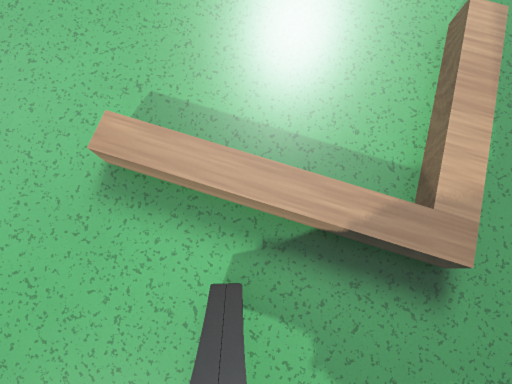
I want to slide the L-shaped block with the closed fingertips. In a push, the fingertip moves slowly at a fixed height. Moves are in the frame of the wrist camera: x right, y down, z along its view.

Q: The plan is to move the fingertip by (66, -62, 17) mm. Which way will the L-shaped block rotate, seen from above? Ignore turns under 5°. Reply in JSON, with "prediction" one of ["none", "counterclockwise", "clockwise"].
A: {"prediction": "none"}

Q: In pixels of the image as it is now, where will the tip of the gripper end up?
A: (370, 149)

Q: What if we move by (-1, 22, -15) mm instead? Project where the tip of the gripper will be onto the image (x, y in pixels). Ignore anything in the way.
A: (222, 366)

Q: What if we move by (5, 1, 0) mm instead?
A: (238, 294)
